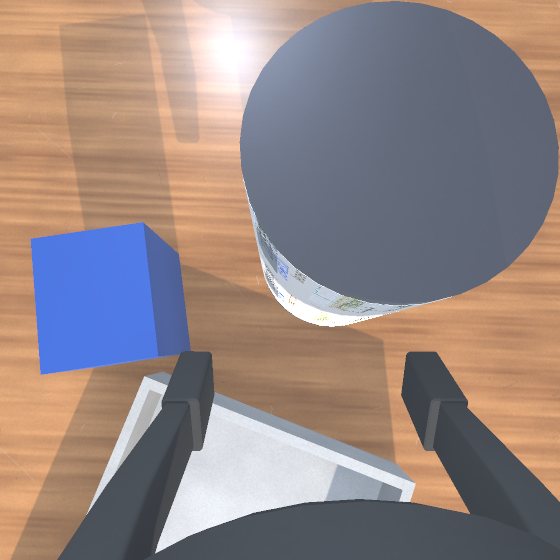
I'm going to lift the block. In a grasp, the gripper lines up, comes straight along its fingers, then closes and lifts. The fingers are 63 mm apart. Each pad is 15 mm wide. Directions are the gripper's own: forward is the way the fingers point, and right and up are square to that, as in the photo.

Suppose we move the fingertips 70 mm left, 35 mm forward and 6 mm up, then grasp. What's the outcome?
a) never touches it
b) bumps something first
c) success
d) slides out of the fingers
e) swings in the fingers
c

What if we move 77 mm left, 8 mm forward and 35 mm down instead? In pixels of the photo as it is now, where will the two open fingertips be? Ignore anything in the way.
(17, 441) and (184, 441)

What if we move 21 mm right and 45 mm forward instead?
(277, 314) and (424, 314)

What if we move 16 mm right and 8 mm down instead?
(260, 394) and (446, 394)

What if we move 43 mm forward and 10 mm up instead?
(227, 294) and (379, 294)
